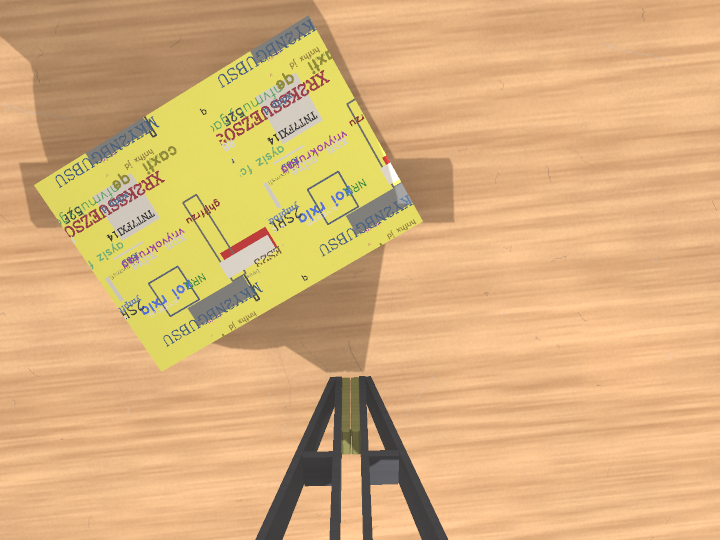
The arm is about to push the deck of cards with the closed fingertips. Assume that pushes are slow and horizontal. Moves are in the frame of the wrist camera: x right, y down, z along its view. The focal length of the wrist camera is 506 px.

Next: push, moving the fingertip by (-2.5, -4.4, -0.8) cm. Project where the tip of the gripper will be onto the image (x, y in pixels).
(263, 243)

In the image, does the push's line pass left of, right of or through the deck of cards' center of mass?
Through it

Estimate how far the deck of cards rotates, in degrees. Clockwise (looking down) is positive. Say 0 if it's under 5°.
0

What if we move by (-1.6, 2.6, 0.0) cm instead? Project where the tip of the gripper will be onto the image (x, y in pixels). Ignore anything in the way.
(298, 473)

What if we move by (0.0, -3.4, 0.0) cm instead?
(350, 276)

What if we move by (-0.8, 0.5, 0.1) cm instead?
(325, 402)

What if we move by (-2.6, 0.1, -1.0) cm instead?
(258, 400)
